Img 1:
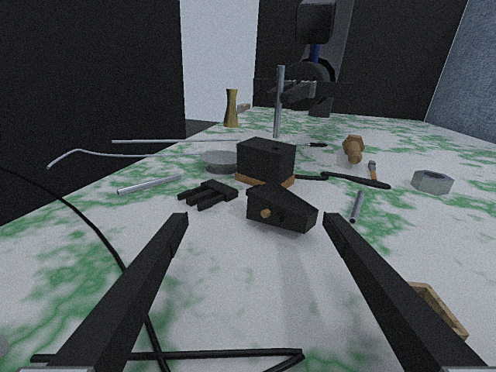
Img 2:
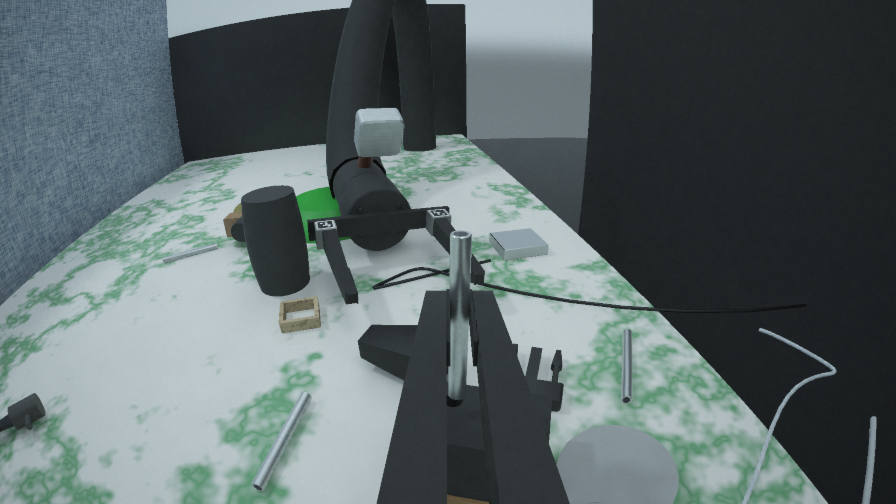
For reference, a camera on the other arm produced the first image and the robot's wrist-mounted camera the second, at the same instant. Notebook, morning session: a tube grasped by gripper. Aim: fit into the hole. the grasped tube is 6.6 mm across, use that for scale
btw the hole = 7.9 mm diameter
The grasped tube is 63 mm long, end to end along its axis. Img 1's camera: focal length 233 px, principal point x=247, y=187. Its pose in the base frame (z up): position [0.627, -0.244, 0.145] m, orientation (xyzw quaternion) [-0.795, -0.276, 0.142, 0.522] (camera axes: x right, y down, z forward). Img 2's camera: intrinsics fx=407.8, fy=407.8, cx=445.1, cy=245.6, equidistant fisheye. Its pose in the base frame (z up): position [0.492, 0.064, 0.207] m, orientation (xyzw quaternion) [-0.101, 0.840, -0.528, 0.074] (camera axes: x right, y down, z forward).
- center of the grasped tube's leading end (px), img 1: x=276, y=137
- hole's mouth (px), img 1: x=274, y=148
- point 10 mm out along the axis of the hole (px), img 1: x=275, y=138
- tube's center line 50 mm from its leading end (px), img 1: x=280, y=81
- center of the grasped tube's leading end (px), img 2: x=457, y=394
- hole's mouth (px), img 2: x=452, y=400
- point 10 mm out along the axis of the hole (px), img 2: x=453, y=381
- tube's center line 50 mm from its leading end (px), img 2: x=460, y=272
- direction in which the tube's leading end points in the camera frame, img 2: [0.00, 0.93, 0.36]
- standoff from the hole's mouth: 9.4 mm
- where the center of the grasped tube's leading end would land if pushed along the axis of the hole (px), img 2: x=456, y=411
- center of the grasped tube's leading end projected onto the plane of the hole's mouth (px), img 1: x=275, y=146

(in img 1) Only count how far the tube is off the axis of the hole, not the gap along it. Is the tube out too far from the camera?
Yes

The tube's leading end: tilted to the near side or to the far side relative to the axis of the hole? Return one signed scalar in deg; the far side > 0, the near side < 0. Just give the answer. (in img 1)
0

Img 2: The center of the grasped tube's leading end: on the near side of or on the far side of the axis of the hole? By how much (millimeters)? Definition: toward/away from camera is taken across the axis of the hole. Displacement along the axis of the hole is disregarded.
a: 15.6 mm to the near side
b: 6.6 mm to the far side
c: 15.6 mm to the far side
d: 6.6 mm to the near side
d
